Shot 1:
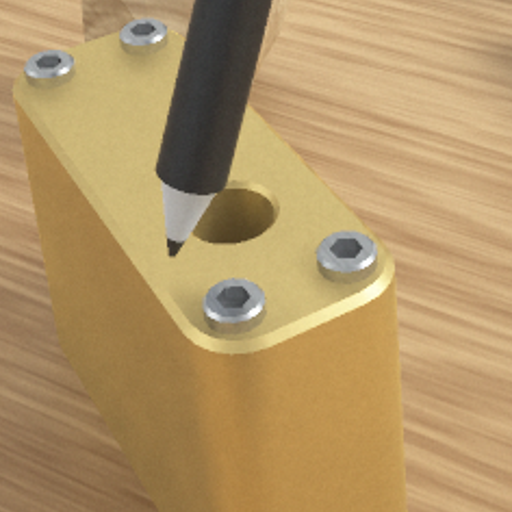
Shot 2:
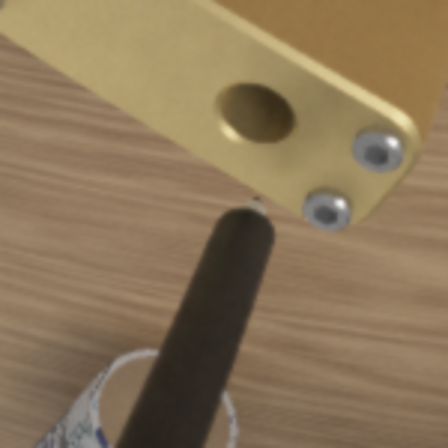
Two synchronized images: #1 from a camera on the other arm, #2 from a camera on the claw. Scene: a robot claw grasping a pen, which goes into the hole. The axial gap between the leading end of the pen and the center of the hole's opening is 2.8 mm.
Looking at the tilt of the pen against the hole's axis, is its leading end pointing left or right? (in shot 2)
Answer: Left

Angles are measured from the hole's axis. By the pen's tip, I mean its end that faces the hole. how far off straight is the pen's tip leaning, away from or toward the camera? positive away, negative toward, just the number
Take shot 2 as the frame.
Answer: +19°

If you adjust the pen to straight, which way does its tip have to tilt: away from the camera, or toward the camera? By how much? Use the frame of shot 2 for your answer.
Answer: Toward the camera, 19 degrees

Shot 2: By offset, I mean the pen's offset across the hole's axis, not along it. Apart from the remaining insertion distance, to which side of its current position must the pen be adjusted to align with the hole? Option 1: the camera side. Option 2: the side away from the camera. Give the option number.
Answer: 1

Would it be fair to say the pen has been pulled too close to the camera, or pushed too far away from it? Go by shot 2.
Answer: pushed
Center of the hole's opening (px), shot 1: (230, 211)
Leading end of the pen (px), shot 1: (171, 255)
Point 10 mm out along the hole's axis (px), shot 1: (222, 138)
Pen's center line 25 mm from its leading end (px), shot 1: (223, 42)
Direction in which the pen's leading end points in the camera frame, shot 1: [-0.23, 0.93, 0.29]
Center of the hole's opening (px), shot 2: (255, 117)
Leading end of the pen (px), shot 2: (257, 199)
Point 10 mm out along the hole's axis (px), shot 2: (227, 168)
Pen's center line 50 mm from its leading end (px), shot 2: (166, 432)
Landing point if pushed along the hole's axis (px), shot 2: (264, 185)
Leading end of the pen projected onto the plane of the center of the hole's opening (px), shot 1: (174, 276)

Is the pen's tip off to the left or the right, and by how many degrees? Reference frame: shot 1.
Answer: The left, 18°
